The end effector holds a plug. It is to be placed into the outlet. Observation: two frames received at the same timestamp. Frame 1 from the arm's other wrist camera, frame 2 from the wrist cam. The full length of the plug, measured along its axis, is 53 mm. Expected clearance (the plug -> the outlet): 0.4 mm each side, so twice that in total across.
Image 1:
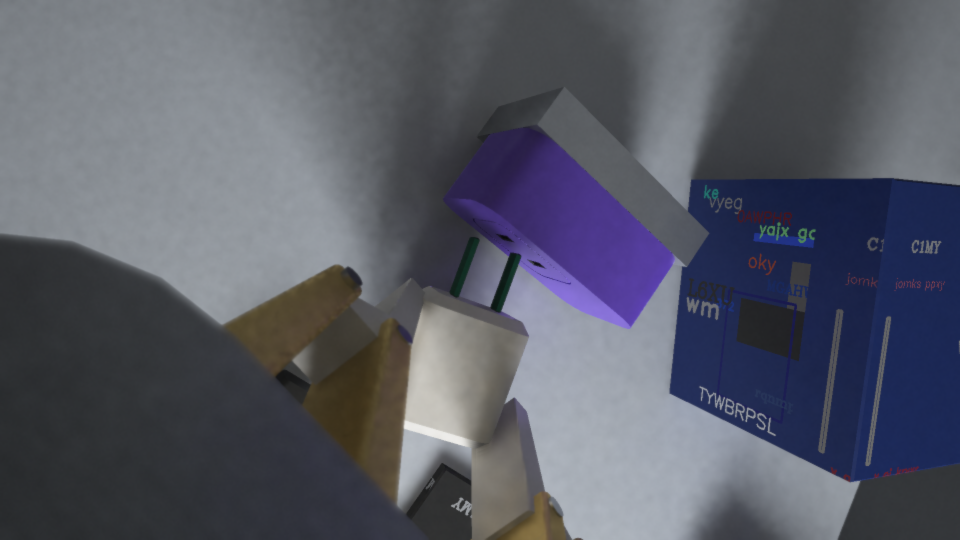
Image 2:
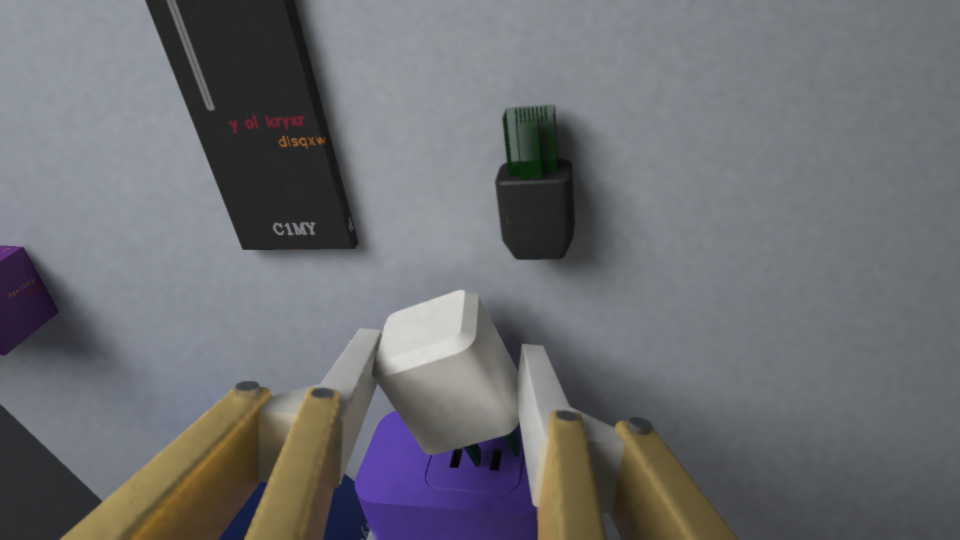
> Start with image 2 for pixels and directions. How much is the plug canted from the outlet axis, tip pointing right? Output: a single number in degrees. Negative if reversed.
15

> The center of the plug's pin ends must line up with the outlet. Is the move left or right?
Left

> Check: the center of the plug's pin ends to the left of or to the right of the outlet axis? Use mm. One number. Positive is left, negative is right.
-7

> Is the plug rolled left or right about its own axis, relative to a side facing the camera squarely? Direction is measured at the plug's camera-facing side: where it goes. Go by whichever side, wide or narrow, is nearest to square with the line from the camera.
Left

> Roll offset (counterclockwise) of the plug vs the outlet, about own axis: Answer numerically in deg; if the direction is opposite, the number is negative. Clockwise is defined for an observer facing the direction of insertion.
9

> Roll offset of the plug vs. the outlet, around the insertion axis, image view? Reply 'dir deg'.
ccw 9

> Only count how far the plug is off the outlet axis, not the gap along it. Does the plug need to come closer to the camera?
No.

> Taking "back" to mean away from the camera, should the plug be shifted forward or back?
back

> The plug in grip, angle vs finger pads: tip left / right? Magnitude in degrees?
Right, 29°

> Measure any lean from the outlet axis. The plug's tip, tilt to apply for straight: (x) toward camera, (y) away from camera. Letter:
y

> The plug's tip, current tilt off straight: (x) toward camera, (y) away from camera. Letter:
x
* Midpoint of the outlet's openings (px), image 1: (520, 251)
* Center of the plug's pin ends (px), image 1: (495, 245)
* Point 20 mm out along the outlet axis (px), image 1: (480, 308)
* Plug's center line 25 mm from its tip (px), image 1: (464, 330)
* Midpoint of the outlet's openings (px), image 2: (476, 458)
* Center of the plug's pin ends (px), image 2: (498, 454)
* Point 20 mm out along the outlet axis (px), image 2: (466, 413)
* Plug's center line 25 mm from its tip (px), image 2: (464, 397)
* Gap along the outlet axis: 3 mm
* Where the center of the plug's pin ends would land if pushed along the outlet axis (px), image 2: (499, 461)
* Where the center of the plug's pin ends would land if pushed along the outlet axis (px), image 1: (502, 235)

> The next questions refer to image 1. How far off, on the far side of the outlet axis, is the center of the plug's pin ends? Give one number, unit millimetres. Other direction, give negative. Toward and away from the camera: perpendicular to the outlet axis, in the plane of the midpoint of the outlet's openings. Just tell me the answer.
-3

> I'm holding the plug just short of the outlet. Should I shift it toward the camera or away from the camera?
I should shift it away from the camera.
